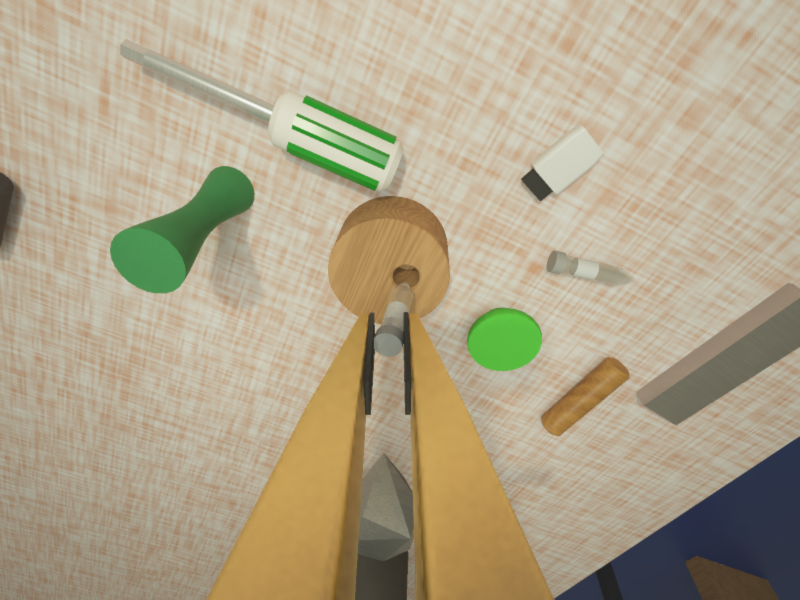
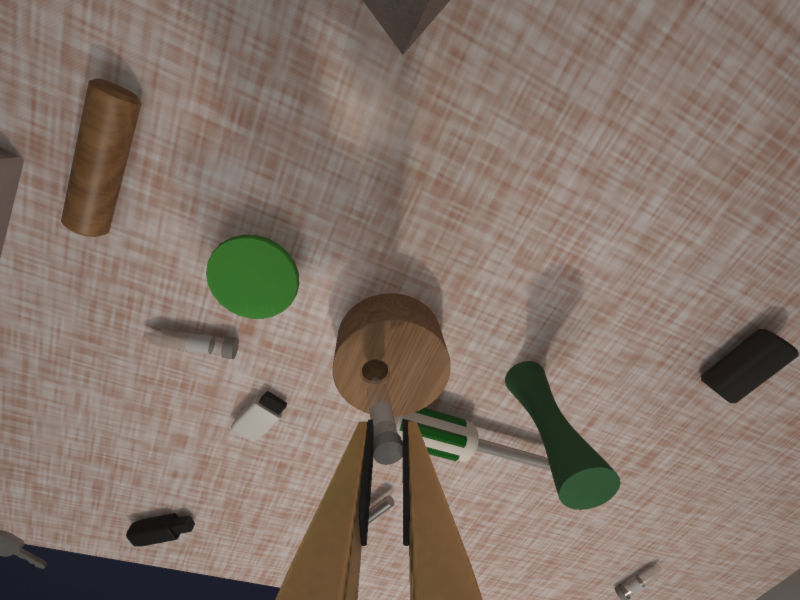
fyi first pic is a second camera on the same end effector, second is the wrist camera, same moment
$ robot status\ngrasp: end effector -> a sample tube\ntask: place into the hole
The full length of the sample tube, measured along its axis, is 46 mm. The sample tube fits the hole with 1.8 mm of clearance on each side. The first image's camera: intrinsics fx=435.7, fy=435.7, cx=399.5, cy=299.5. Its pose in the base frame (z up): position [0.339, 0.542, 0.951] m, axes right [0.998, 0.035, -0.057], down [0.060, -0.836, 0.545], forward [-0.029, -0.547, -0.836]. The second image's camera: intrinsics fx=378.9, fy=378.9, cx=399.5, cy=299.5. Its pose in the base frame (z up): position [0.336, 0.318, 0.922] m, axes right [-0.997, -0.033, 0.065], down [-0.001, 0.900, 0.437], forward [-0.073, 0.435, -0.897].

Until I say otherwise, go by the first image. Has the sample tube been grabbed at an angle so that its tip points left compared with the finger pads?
No
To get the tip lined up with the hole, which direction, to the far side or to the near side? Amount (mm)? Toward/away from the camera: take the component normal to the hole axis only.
0.0 mm
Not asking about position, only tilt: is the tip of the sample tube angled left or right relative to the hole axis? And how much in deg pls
Right, 6.1°
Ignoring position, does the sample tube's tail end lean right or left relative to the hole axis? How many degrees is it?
Left, 6.1°
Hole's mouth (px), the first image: [406, 277]
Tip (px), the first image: [405, 284]
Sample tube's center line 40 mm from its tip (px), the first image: [390, 335]
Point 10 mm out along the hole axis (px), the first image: [405, 288]
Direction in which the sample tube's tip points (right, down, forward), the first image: [0.16, -0.54, 0.82]
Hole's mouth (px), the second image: [374, 371]
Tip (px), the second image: [375, 379]
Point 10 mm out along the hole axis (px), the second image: [375, 384]
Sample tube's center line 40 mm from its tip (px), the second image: [386, 441]
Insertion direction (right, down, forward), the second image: [-0.07, -0.44, 0.90]
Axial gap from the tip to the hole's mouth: 5.9 mm
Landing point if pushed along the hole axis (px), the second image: [374, 371]
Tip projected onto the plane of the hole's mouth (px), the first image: [406, 278]
